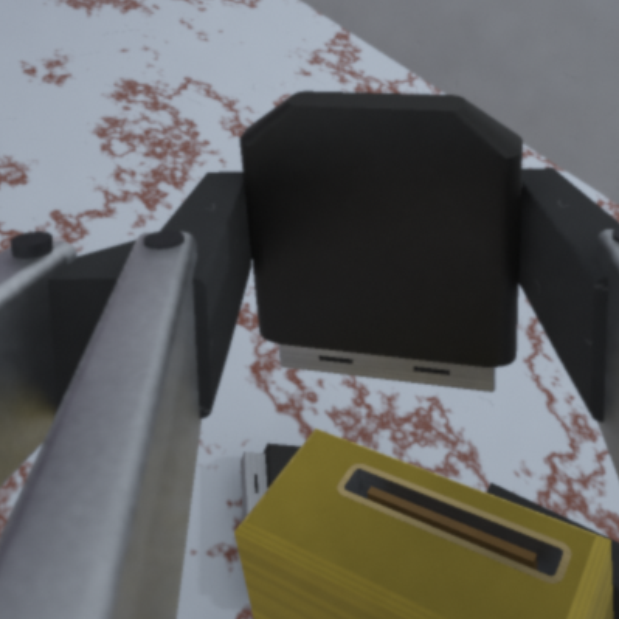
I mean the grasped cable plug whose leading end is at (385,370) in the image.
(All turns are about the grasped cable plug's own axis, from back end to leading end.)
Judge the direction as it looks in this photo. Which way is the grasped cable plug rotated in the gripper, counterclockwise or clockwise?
Clockwise
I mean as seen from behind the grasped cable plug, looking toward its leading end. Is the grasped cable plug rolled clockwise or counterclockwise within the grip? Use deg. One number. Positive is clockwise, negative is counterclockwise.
11
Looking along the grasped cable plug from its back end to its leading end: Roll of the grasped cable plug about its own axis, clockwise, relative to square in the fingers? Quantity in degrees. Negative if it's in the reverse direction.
11
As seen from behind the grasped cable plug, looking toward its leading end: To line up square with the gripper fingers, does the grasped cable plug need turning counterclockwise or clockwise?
Counterclockwise
